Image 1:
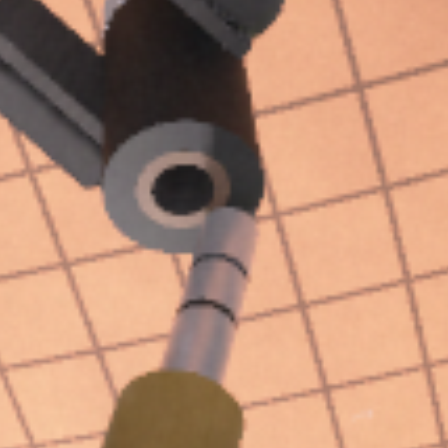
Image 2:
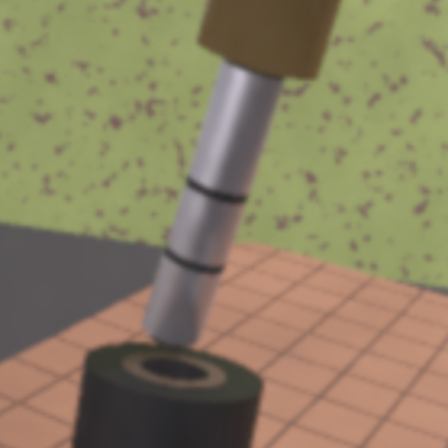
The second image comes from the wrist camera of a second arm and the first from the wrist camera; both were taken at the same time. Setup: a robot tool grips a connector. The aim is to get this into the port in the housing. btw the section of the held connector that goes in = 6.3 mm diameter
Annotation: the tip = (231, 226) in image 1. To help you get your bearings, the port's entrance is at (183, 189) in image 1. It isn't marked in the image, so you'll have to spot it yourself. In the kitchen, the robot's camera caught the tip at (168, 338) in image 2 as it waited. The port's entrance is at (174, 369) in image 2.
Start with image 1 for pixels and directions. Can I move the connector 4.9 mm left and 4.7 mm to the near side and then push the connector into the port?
Not yet. Swing the connector's rear end 12.6° right and 2.5° to the far side, pivoting on its tip. Then make that move, and slide it straight in.
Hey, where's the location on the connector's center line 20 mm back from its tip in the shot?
(199, 346)
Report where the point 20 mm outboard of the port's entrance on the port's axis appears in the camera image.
(191, 313)
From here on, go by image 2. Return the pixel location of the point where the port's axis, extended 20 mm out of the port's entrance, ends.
(206, 165)
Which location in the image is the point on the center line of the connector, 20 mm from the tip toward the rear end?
(227, 157)
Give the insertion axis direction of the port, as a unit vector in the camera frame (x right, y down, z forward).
[-0.12, 0.98, 0.15]
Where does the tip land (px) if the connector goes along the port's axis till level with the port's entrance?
(166, 349)
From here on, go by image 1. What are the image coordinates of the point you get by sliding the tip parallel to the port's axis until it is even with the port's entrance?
(230, 219)
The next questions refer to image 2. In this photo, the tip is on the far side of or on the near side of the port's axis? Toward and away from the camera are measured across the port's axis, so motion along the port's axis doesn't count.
far side
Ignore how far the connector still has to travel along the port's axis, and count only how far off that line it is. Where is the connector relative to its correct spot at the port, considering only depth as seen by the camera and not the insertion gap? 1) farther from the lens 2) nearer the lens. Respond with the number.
1
